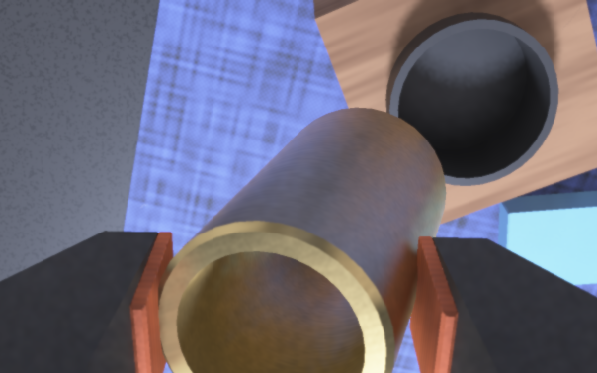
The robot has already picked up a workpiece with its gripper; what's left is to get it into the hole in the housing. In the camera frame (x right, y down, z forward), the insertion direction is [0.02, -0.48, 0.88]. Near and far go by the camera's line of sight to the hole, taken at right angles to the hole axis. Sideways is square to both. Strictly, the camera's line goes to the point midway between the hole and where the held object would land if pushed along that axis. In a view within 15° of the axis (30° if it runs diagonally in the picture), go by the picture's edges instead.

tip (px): (360, 192)
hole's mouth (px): (473, 106)
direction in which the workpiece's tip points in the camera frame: [0.28, -0.44, 0.85]
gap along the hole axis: 47.4 mm
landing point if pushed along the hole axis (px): (347, 123)
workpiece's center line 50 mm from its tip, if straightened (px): (382, 322)
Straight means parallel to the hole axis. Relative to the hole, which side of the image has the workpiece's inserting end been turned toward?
Right
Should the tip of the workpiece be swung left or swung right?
It should be swung left.
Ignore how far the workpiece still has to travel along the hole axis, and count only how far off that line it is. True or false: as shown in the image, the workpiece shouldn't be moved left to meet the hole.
True
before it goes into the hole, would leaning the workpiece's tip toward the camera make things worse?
no
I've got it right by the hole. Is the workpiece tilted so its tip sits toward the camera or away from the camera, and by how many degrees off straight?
Tip away from the camera, 8°
